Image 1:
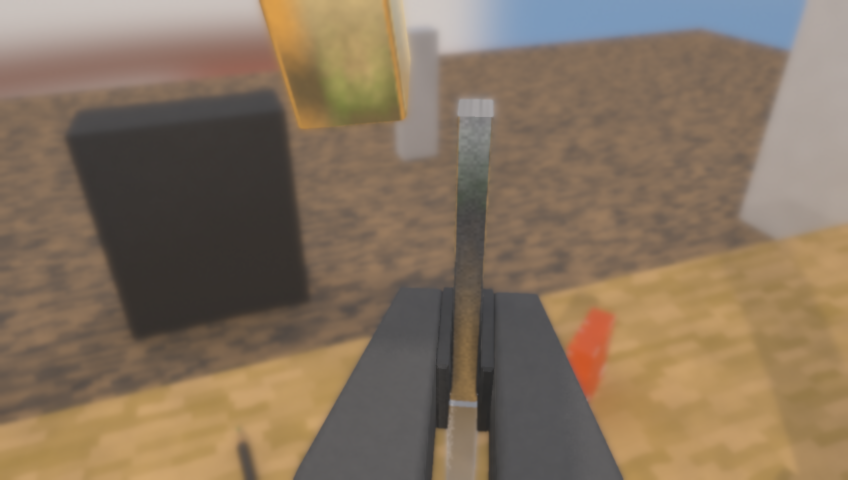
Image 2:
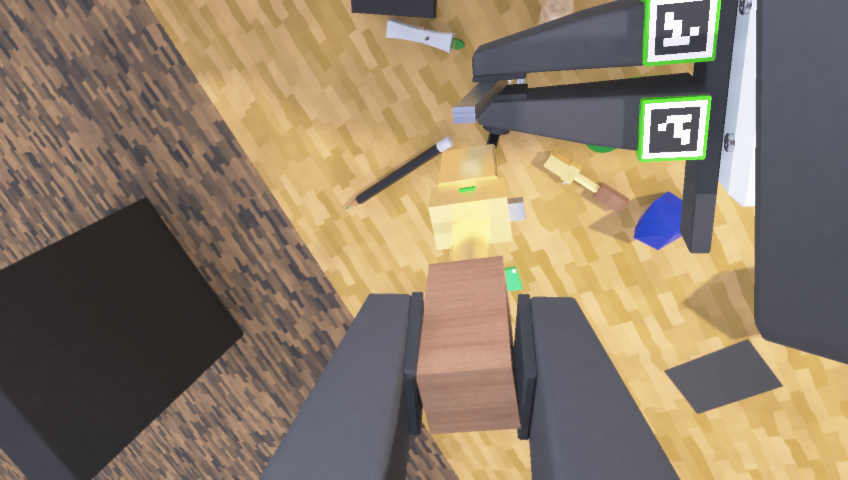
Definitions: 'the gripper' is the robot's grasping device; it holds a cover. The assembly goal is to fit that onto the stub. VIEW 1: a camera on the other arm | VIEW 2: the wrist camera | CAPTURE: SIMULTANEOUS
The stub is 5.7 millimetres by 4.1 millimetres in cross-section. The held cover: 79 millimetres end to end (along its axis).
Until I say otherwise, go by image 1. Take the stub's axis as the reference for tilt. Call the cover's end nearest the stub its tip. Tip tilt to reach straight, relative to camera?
12° toward the camera.
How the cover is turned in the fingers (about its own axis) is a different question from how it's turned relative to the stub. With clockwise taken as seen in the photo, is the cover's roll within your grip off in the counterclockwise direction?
Yes
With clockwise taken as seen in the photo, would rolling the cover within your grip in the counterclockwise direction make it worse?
Yes
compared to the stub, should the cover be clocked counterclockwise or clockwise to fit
clockwise
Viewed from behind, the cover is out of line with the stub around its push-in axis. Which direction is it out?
Counterclockwise
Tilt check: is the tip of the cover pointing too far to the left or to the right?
right
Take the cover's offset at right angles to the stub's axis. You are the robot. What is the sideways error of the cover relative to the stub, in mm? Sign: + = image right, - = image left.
-13 mm
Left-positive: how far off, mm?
13 mm
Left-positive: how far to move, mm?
-13 mm
